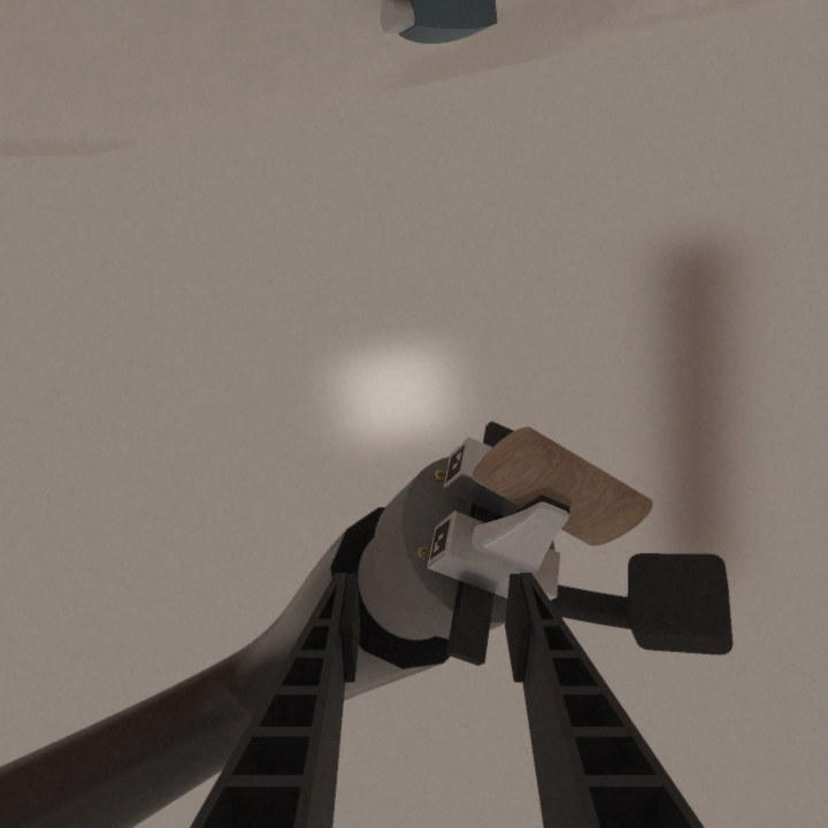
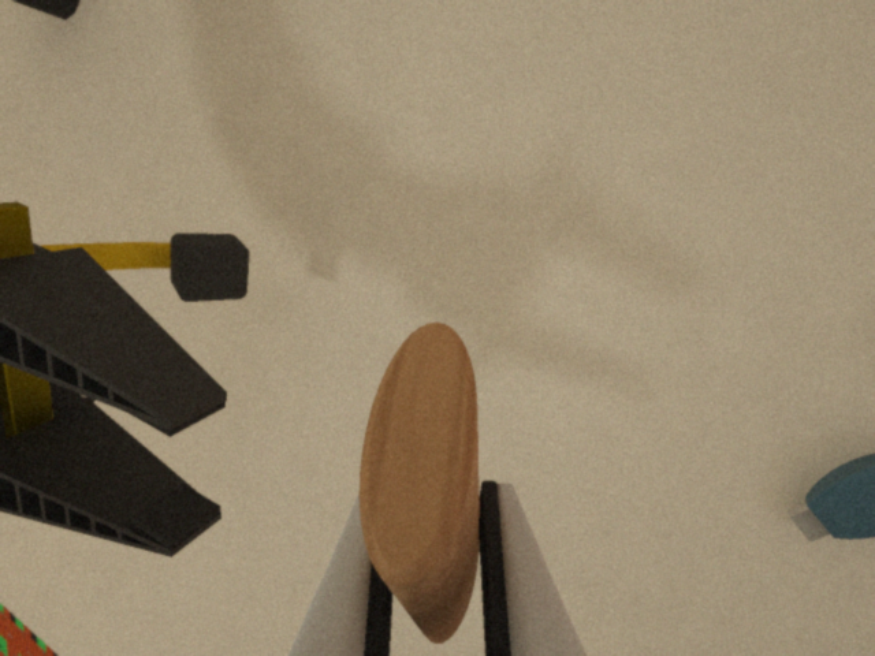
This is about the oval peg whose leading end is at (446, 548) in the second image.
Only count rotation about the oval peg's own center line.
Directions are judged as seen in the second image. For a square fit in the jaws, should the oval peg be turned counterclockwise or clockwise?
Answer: Counterclockwise
